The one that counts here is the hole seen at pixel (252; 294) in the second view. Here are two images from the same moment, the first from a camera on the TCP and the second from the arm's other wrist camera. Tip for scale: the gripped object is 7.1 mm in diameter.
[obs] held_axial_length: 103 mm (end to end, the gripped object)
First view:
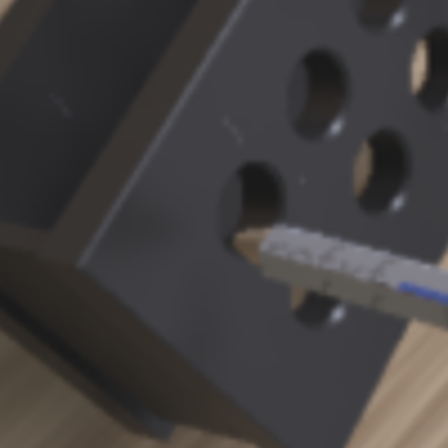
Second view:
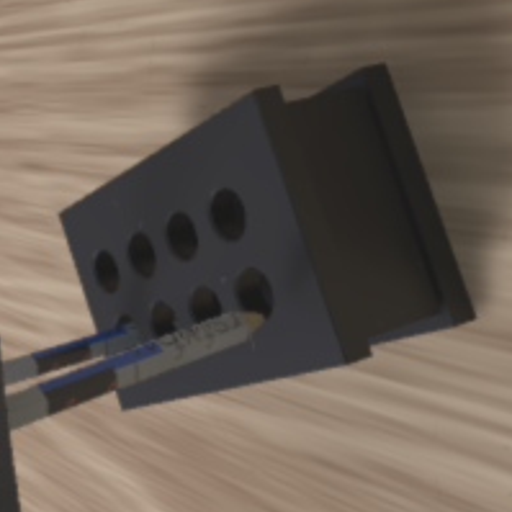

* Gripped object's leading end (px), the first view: [227, 237]
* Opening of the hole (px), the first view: [252, 210]
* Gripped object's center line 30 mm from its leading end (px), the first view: [410, 289]
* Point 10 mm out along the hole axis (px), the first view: [314, 221]
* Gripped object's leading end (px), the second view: [267, 315]
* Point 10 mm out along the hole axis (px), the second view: [216, 305]
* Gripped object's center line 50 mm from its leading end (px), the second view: [78, 386]
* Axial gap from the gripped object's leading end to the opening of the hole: 3.7 mm
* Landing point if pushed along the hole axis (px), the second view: [280, 311]
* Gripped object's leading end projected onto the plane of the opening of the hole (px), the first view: [204, 232]

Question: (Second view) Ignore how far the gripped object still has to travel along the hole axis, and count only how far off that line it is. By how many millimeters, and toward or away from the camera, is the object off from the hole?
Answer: 6.8 mm toward the camera.

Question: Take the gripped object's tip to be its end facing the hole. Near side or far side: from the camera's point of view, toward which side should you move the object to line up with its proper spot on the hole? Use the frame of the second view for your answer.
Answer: Far side

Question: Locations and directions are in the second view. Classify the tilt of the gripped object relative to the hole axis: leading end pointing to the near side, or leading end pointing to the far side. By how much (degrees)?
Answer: Far side, 5°

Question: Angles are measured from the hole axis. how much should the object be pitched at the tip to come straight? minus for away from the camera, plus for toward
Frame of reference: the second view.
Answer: +5°

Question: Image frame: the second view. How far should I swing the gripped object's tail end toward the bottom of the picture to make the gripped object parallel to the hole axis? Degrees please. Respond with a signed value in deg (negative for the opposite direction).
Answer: -2

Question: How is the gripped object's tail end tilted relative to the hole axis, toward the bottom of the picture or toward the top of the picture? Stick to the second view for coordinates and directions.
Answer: Down

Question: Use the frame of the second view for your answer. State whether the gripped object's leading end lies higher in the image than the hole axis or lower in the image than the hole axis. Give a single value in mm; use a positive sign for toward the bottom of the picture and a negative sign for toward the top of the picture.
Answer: 5.2

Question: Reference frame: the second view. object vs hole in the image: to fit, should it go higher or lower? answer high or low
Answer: high

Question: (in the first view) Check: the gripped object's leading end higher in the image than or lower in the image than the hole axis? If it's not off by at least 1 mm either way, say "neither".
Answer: Lower

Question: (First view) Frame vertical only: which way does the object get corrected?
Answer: Toward the top
